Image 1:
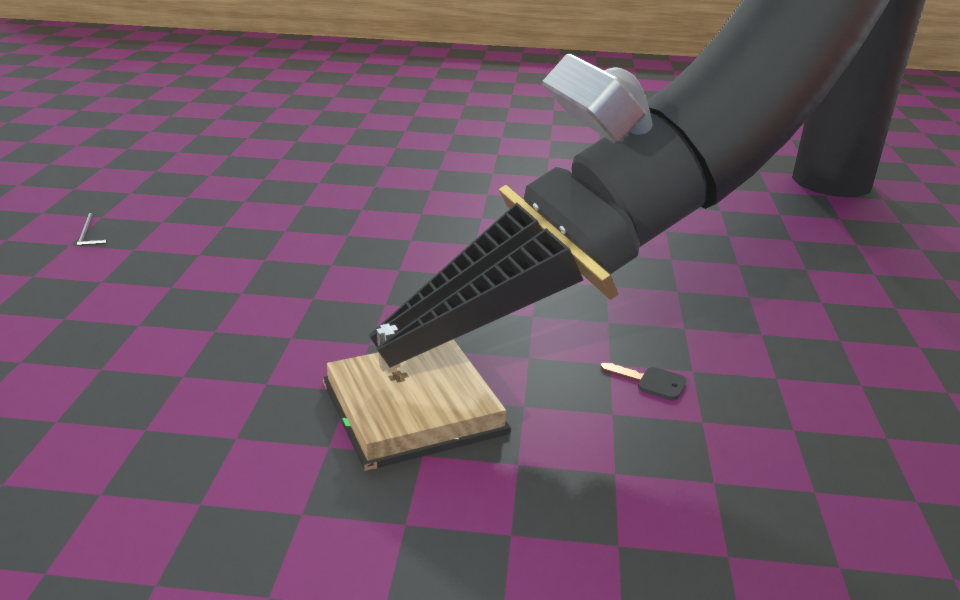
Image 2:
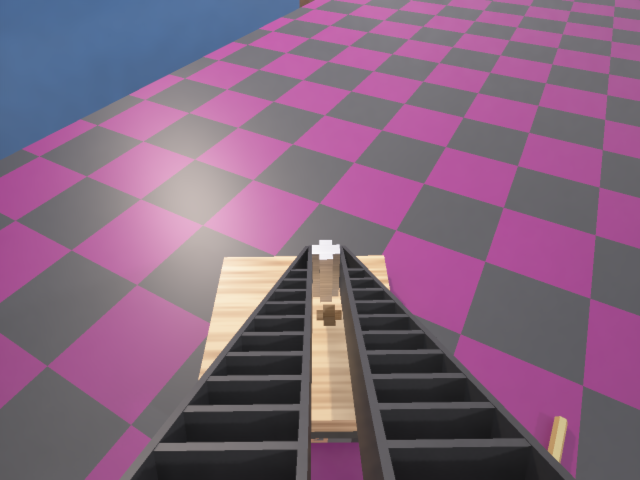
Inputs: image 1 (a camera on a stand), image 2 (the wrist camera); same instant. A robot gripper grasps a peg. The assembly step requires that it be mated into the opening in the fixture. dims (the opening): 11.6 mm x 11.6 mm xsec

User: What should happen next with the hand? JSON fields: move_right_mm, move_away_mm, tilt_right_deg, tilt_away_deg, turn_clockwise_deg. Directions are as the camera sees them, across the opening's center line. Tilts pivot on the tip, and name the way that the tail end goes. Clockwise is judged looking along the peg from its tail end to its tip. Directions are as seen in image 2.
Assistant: {"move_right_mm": 1.8, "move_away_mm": -5.7, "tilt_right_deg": 0, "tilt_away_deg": -2, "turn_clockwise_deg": 0}
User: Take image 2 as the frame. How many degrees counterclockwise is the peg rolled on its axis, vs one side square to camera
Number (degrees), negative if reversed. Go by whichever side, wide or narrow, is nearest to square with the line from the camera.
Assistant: 2
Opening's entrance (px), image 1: [398, 376]
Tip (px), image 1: [390, 367]
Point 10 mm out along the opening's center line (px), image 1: [398, 362]
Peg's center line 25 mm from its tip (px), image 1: [387, 331]
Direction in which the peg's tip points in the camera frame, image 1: [0.01, 0.86, 0.52]
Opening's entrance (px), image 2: [329, 315]
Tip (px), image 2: [325, 292]
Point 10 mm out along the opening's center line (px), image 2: [329, 301]
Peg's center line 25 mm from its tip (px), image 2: [325, 252]
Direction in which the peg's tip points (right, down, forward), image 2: [0.01, 0.74, 0.68]
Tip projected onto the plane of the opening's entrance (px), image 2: [325, 304]
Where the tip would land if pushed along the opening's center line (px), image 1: [390, 380]
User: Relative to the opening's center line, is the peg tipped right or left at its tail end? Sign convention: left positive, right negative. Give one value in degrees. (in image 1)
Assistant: 2
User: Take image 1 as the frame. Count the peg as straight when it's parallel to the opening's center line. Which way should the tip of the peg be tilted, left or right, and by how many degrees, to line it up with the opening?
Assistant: Left, 2 degrees
